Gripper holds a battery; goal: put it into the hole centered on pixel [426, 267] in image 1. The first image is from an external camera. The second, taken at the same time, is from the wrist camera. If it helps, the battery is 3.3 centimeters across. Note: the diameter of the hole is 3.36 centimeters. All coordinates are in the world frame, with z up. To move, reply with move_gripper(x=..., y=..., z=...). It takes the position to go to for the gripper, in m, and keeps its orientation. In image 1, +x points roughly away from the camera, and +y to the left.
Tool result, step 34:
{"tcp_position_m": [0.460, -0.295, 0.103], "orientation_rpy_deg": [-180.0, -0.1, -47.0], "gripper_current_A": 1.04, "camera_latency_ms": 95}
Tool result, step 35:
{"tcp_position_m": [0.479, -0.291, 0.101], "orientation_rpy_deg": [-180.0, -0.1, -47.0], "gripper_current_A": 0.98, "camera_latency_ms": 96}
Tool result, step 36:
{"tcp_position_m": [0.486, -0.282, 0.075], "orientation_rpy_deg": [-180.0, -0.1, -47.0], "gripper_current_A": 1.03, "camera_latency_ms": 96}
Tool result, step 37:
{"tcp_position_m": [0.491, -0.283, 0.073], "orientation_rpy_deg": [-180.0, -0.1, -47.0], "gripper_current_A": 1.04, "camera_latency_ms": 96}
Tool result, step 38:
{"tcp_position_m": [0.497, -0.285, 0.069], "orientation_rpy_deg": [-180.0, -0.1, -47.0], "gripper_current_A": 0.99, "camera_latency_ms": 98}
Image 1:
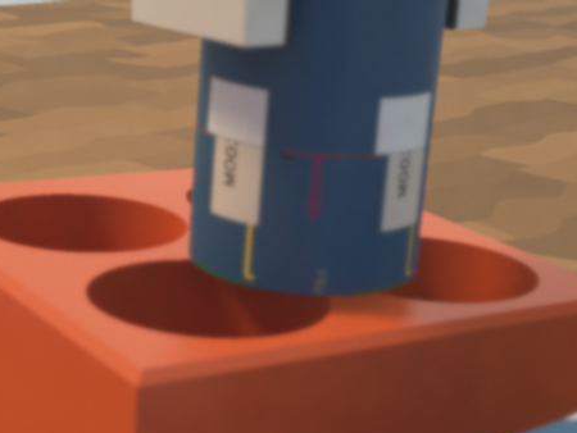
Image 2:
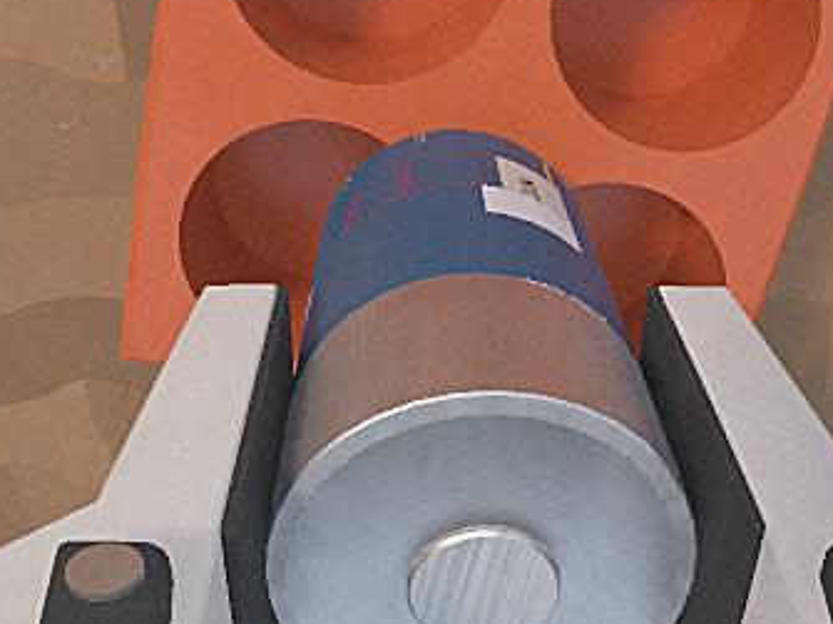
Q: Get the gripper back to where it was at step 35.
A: move_gripper(x=0.479, y=-0.291, z=0.101)
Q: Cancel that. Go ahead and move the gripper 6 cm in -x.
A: move_gripper(x=0.437, y=-0.285, z=0.069)
